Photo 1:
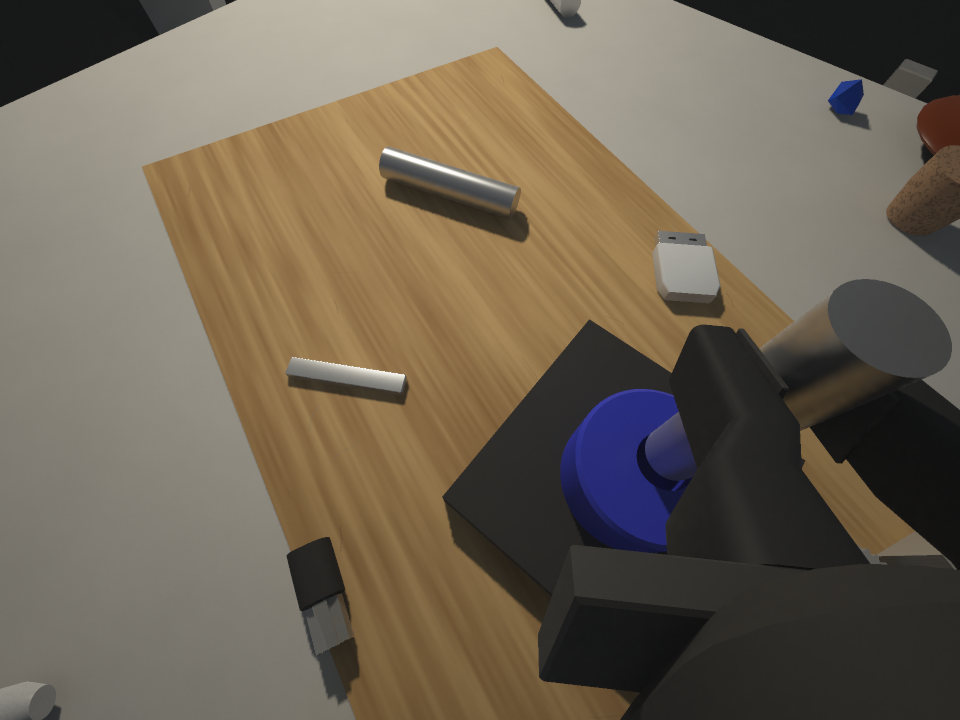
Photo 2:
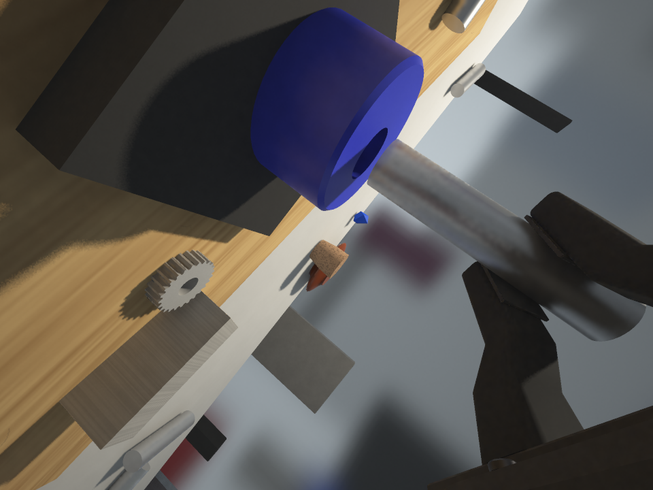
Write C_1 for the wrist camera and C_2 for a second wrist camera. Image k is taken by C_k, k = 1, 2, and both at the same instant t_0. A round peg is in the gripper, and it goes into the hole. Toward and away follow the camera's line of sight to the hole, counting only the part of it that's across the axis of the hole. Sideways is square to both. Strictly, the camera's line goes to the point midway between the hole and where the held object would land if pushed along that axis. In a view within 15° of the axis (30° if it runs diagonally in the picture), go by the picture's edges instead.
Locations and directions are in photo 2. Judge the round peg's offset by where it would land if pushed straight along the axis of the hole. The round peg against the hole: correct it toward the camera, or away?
toward the camera
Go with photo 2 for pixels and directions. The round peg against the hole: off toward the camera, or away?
away
